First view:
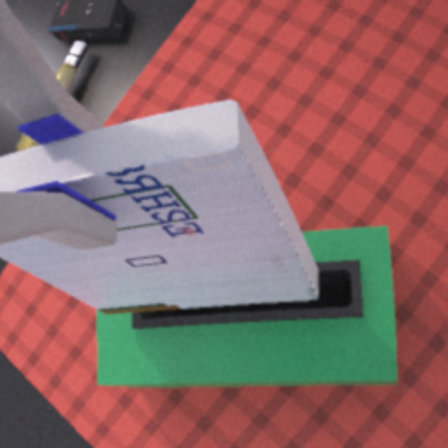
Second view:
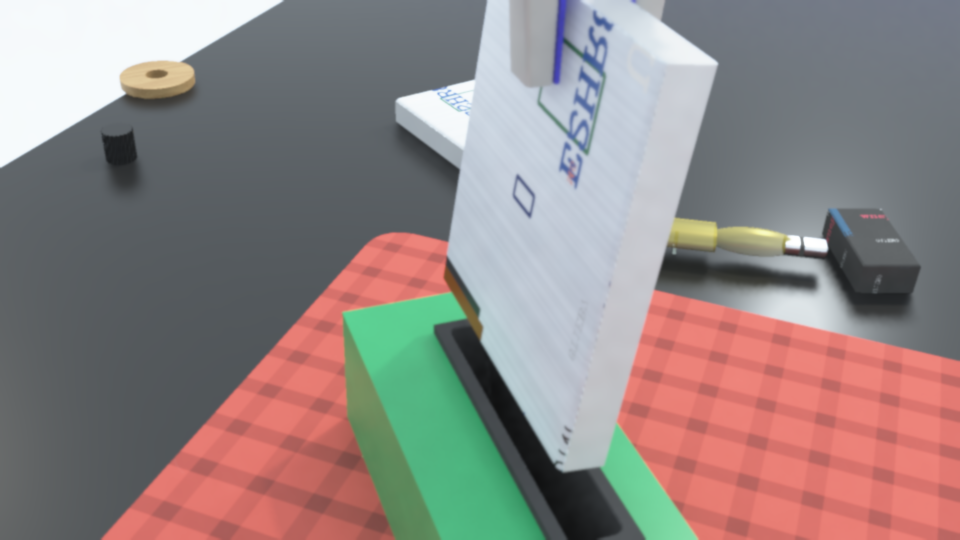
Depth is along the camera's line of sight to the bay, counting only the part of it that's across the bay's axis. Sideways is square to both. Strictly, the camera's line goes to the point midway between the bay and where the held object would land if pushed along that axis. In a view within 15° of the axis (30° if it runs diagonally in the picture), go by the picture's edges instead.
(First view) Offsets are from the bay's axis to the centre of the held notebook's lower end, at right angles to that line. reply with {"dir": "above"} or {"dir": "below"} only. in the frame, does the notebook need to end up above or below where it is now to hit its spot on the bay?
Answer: {"dir": "above"}

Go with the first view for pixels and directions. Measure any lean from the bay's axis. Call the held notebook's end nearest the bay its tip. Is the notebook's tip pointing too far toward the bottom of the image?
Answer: Yes

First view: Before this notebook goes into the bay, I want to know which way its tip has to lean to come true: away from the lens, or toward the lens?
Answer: Away from the lens

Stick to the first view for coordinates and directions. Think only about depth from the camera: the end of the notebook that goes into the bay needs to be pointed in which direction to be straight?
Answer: Away from the camera

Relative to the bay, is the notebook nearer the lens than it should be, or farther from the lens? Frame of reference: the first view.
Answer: Farther

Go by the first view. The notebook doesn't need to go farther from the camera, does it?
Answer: No, it doesn't.

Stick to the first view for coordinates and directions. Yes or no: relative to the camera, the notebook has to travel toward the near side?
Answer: Yes
